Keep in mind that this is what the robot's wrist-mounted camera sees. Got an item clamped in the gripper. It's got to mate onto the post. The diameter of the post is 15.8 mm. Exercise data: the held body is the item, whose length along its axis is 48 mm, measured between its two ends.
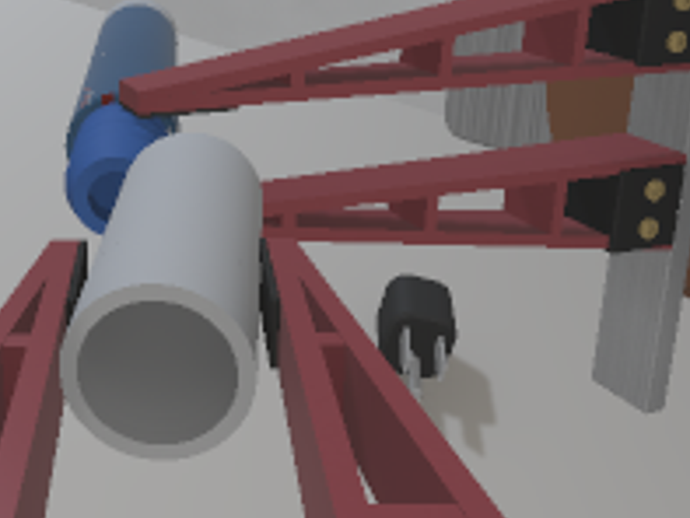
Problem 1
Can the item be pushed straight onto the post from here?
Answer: Not yet. Tilt the item's tail end 5° right, pivoting on its leading end. Shift the item 11 mm left and 1 mm farther from the camera. Then slide it straight on.
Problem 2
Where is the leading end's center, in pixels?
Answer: [192, 197]
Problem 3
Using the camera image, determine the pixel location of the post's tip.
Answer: [115, 197]
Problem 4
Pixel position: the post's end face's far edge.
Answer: [114, 237]
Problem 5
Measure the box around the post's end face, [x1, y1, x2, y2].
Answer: [73, 157, 158, 237]
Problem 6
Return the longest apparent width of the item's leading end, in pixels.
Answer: 139 px
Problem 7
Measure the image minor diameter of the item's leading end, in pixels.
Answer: 129 px
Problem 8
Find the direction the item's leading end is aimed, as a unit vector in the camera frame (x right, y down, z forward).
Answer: [0.10, -0.28, 0.95]
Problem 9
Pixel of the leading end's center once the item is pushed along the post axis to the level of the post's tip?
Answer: [192, 195]
